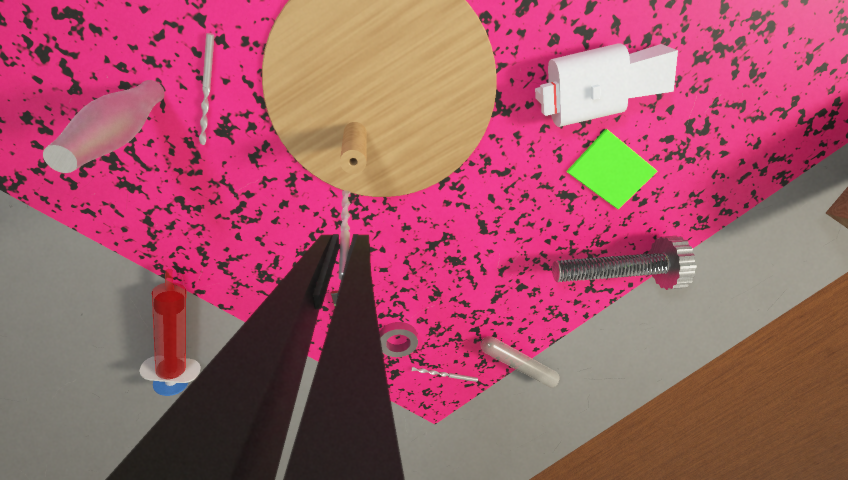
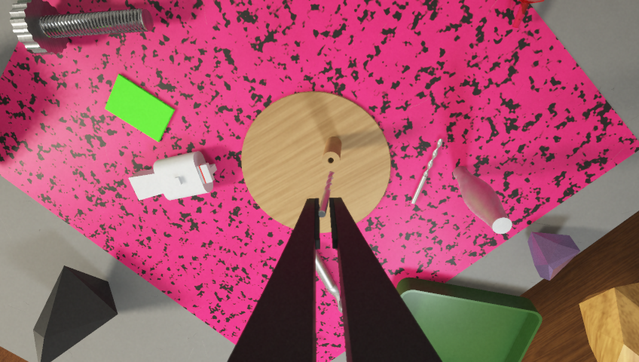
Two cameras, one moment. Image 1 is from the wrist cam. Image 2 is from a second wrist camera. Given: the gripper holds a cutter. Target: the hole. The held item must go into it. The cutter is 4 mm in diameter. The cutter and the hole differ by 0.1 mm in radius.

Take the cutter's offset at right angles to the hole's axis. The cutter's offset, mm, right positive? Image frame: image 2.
2 mm

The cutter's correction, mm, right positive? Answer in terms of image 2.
-2 mm

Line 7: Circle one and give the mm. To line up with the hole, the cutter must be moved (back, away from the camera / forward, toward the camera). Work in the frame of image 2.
Back, away from the camera, 2 mm

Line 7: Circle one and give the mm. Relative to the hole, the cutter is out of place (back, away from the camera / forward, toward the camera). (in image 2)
Forward, toward the camera, 2 mm

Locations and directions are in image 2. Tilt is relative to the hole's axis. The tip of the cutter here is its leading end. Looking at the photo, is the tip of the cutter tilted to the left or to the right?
To the right.

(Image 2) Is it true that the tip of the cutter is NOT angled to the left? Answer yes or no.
yes

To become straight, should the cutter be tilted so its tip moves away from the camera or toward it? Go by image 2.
It should be tilted so its tip moves toward the camera.
